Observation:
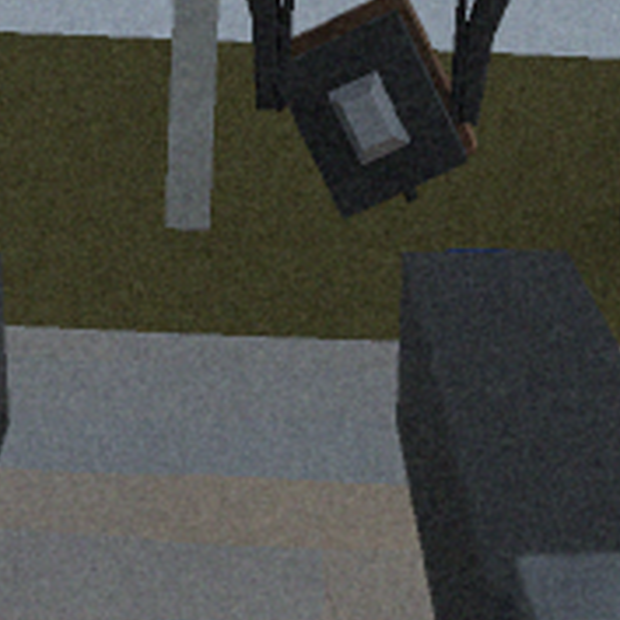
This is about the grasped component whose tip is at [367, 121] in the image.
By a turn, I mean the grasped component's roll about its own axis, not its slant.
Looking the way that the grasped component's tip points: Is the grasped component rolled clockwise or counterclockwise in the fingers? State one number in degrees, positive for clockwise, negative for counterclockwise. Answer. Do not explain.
30
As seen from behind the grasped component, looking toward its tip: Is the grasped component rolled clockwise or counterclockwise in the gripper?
clockwise
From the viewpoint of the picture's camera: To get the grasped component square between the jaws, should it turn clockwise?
yes
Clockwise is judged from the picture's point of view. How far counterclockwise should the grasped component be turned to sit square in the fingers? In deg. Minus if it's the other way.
-30
